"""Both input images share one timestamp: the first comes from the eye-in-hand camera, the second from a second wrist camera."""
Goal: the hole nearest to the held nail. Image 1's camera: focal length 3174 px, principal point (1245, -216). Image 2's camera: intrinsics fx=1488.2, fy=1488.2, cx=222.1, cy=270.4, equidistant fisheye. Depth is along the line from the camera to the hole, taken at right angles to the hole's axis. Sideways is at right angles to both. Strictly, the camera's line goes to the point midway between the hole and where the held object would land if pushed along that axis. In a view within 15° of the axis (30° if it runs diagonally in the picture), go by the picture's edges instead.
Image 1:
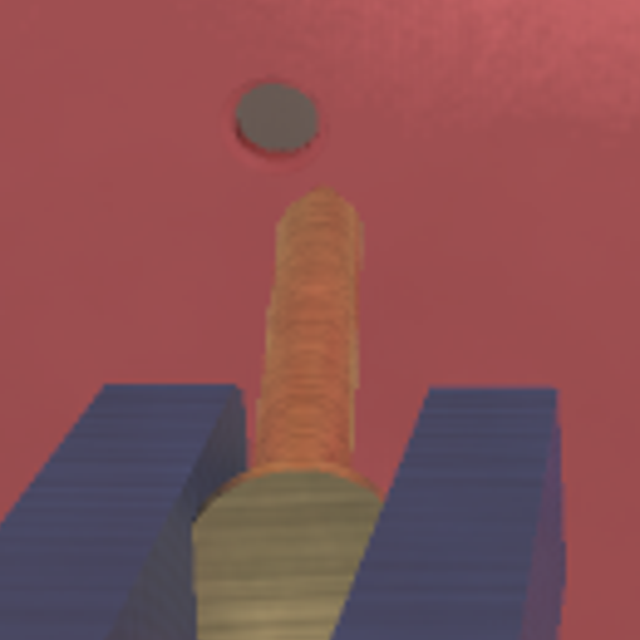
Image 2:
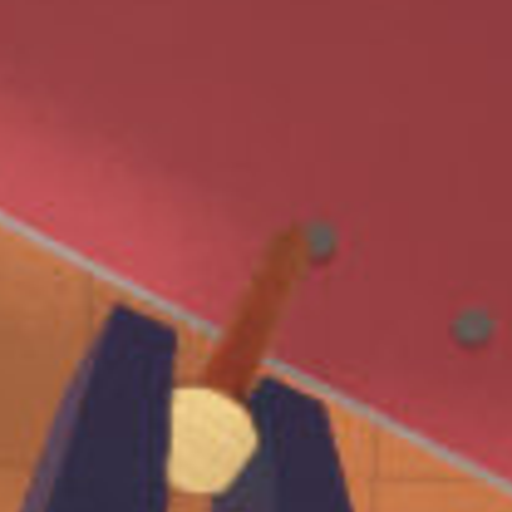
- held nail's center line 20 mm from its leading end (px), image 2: (261, 307)
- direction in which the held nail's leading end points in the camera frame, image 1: [-0.25, -0.23, 0.94]
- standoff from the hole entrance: 3.1 mm
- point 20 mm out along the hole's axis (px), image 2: (310, 330)
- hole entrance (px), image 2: (316, 244)
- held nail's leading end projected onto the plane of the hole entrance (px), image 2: (302, 212)
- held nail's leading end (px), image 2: (301, 224)
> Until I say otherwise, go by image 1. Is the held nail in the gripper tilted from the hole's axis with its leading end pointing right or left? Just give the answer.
left
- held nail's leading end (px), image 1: (323, 189)
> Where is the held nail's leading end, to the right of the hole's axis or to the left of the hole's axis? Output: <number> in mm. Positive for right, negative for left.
3.6
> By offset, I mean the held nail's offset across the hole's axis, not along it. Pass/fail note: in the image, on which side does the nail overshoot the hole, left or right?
Right
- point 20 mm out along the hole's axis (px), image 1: (202, 294)
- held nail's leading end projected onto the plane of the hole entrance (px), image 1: (332, 165)
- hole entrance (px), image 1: (273, 126)
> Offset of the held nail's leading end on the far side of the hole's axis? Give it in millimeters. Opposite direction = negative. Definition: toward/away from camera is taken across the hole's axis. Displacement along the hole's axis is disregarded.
1.0
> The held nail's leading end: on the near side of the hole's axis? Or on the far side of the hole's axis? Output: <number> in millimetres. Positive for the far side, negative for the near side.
1.0
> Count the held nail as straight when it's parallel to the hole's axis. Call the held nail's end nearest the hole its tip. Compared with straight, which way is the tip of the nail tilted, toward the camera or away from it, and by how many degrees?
Away from the camera, 6°
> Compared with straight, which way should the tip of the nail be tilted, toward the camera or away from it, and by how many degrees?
Toward the camera, 6°
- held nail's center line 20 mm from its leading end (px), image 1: (312, 338)
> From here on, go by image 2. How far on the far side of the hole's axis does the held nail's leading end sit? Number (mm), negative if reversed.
-3.4
